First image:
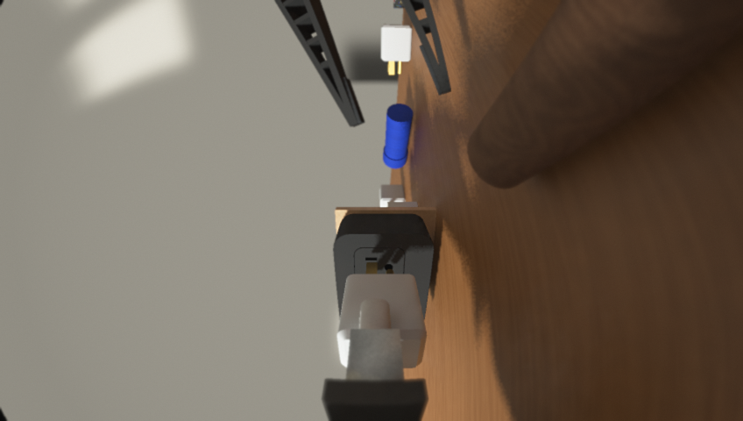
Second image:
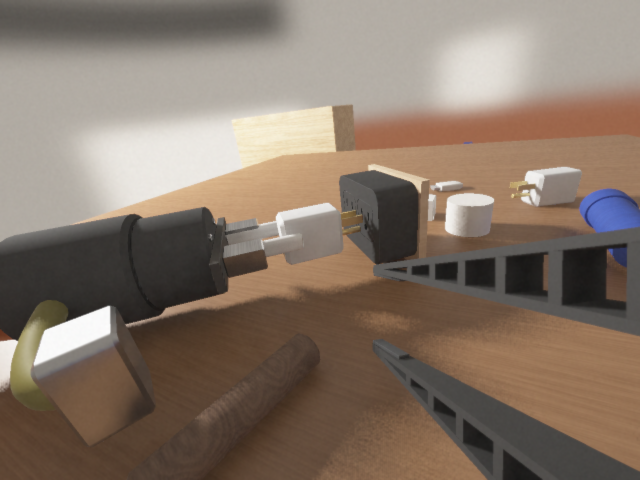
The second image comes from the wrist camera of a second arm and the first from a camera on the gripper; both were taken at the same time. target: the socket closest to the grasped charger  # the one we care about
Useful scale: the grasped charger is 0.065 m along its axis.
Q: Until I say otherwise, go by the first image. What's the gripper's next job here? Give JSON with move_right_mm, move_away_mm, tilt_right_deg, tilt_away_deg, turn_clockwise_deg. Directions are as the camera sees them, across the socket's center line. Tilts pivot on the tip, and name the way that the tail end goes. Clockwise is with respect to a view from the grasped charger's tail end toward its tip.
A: {"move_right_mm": -0.4, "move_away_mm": 0.0, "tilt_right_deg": 0, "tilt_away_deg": 0, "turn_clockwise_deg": 0}

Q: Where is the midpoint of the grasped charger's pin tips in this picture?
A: [380, 271]

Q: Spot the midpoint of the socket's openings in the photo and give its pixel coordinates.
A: [379, 267]

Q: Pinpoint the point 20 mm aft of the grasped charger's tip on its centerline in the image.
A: [380, 291]

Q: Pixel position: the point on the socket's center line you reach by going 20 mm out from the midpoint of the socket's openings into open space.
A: [379, 286]

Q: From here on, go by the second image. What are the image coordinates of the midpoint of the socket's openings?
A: [365, 220]

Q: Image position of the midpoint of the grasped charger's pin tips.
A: [359, 222]

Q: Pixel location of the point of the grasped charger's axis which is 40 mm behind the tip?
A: [312, 232]

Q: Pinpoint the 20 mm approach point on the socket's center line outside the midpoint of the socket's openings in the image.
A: [342, 225]

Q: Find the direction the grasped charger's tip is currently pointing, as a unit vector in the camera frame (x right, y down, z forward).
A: [0.95, -0.22, 0.21]

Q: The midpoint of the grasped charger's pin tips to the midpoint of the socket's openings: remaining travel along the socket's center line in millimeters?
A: 5 mm

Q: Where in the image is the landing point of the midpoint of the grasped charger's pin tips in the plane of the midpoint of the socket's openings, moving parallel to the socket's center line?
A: [365, 220]

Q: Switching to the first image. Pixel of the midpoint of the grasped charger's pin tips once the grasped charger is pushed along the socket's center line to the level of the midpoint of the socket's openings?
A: [380, 267]
